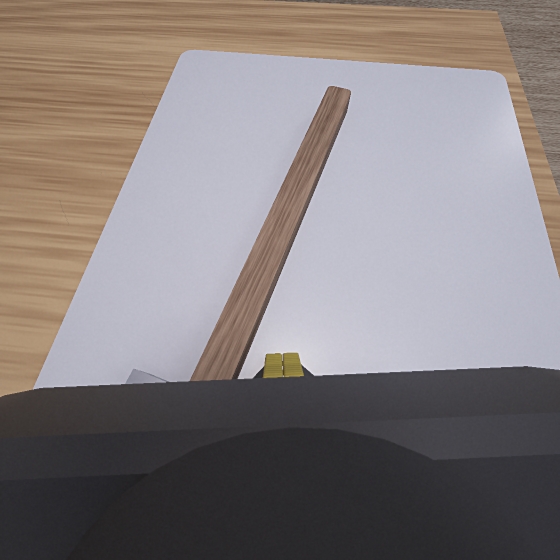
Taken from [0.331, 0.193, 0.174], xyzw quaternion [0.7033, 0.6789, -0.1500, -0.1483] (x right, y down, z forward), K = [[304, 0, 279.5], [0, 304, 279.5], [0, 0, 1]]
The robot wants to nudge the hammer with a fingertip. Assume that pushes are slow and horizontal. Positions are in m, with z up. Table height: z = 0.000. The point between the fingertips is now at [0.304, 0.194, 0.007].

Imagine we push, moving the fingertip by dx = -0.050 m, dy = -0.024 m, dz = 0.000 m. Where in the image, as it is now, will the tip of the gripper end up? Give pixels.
[239, 279]

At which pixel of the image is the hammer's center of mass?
[211, 374]

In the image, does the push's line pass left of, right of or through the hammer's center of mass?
Right of it

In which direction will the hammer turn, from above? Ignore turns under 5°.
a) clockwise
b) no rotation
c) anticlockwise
c
